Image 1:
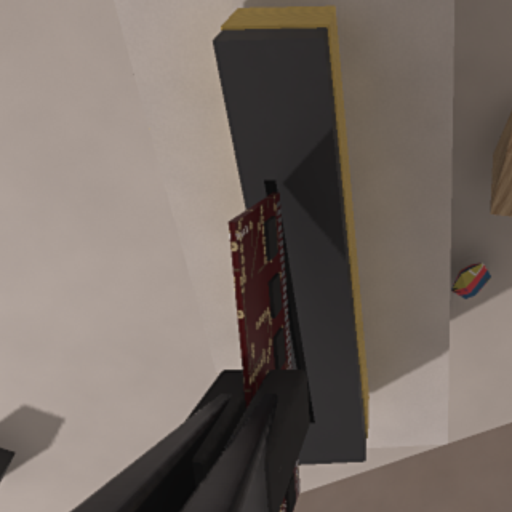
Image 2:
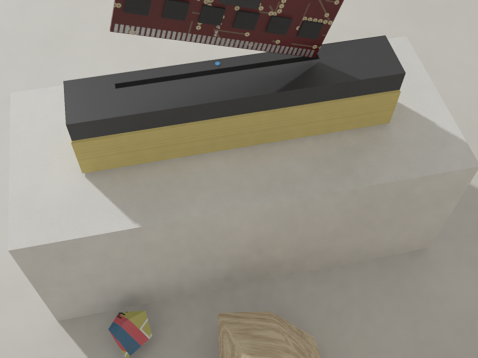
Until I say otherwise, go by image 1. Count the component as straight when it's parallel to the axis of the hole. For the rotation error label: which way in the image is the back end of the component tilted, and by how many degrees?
Left, 8°

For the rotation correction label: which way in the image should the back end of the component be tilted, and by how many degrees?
Right, 8°

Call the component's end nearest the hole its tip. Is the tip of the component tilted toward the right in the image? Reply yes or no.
yes

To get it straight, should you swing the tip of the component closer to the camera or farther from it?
closer
